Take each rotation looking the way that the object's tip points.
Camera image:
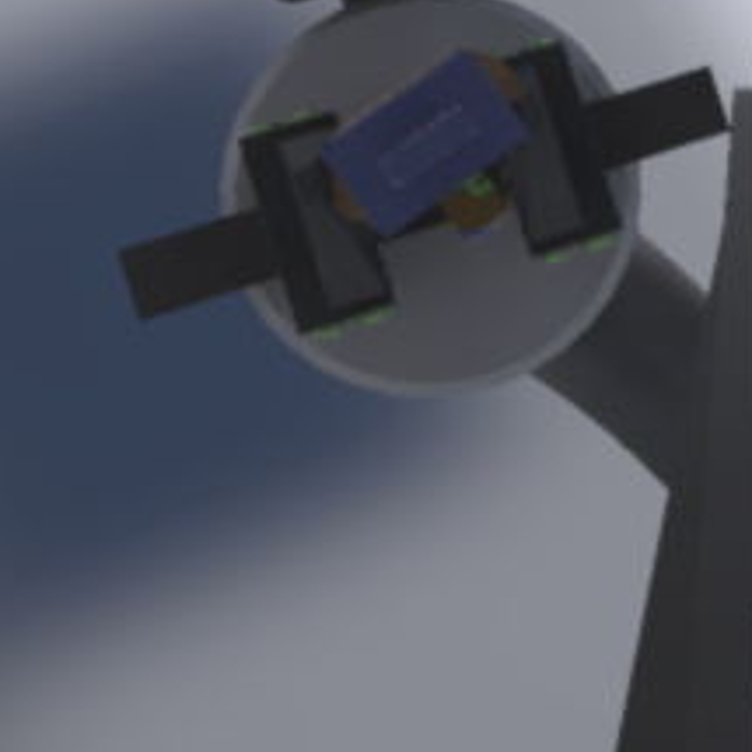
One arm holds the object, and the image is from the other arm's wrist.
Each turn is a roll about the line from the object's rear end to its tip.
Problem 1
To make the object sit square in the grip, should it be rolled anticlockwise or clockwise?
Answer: Anticlockwise
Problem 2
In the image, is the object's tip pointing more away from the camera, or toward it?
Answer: Toward
